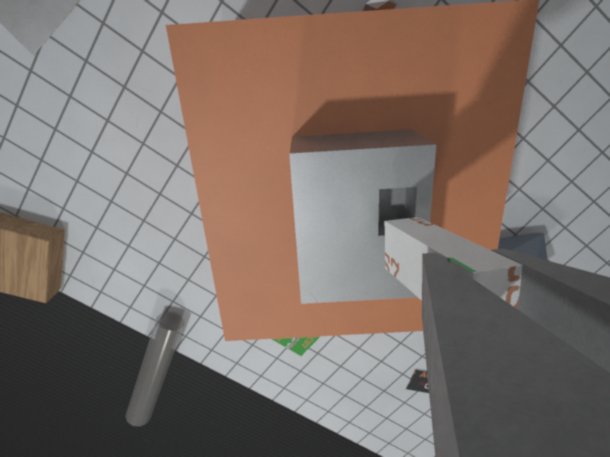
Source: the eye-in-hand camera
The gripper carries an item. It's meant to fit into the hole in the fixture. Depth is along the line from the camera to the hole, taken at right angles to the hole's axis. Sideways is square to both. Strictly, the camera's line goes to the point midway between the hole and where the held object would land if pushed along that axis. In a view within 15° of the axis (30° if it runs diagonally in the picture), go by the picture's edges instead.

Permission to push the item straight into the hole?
No. Tilt the item's back end 14 degrees left and 2 degrees farther from the camera, pivoting on its tip. Shift the item 4 mm right and 7 mm closer to the camera. Then push it straight in.

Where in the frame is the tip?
(401, 242)

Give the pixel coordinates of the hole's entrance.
(397, 212)

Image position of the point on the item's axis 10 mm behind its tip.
(415, 252)

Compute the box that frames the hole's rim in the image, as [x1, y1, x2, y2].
[378, 186, 417, 236]

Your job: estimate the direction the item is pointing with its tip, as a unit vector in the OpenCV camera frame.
[-0.19, -0.25, 0.95]

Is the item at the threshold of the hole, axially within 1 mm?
no

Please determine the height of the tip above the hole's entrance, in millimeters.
9

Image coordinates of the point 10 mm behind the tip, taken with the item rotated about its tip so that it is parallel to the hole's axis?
(409, 257)

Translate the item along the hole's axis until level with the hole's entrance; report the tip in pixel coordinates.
(395, 231)

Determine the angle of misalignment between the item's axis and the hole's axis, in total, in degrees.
14
